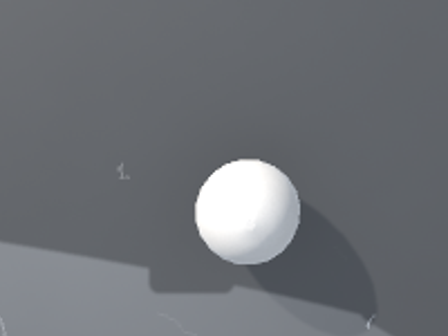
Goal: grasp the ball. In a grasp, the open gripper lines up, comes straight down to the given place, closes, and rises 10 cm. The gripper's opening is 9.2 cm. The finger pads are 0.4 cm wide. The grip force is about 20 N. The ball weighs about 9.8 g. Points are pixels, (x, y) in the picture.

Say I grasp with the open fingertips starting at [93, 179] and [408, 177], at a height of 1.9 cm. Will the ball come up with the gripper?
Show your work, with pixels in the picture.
Way in: clear.
The fingers overlap it by 1.0 cm from their tips.
They meet a corner or a slope.
That's too steep for friction to hold.
Answer: No
